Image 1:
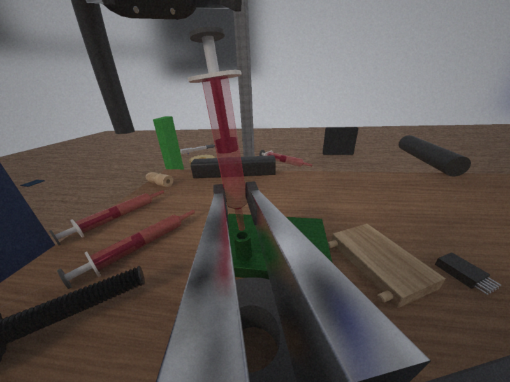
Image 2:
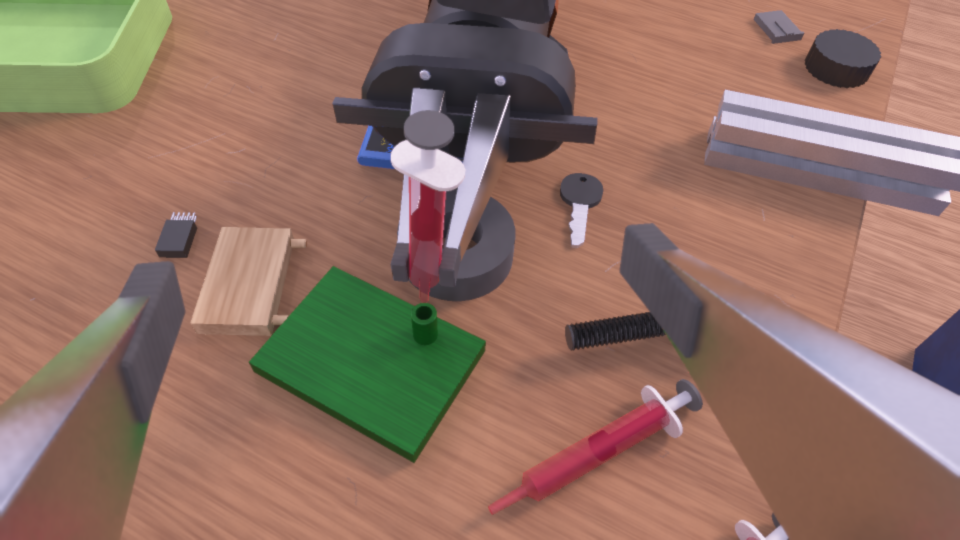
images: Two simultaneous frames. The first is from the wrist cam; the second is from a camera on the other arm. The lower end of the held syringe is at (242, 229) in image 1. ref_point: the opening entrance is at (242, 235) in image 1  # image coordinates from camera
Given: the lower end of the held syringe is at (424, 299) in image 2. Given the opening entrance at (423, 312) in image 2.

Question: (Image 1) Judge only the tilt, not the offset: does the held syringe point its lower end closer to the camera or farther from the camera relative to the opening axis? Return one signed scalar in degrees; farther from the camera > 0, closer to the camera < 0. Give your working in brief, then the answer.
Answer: If it were straight, the held syringe would be seen about 52° from end-on
It's seen about 55° from end-on
Its tail end leans 55 - 52 = 3° farther from the camera, so its lower end points closer to the camera
Answer: -3
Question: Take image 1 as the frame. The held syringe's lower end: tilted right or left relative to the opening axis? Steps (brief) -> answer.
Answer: Lower end at (242, 229)
50 mm back along its center line: (227, 148)
If it were straight, that would be at (234, 149)
The difference has a component of 7.3 px left
At about 1.99 px/mm, that's 7.3 / 1.99 = 3.7 mm
Its tail end leans asin(3.7 / 50) = 4° that way, so its lower end points right
Answer: right
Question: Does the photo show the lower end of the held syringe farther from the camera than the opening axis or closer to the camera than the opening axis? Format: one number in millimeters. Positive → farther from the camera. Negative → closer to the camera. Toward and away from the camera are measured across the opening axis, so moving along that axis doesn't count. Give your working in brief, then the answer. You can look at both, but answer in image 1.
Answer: Image 1: lower end at (242, 229), opening at (242, 235)
Image 2: lower end at (424, 299), opening at (423, 312)
Let g be the gap along the axis, d the offset away from image 1's camera, and s the offset to the right in image 1
s ≈ 0.3 mm
In image 1 it looks 3.8 mm out along the axis: 0.77 g + 0.64 d = 3.8
In image 2 it looks 5.6 mm out along the axis: 0.55 g - 0.79 d + 0.28 s = 5.6
Solving: g = 6.8 mm, d = -2.2 mm
Answer: -2.2
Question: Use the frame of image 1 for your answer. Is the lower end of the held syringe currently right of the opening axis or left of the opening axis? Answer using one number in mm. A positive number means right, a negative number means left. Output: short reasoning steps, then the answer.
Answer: Lower end at (242, 229), opening at (242, 235)
Gap along the axis ≈ 6.9 mm
Pushed straight in, it lands at (242, 237)
Its miss has a component of 0.4 px right
Scale that way ≈ 1.58 px/mm
Offset = 0.4 / 1.58 = 0.3 mm
Answer: 0.3
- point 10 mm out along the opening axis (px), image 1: (241, 222)
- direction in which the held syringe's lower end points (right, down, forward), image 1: [0.12, 0.90, 0.41]
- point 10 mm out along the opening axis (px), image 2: (422, 299)
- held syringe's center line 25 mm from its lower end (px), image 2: (425, 266)
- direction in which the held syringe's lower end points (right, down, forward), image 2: [-0.09, 0.54, 0.84]
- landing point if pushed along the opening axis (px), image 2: (424, 308)
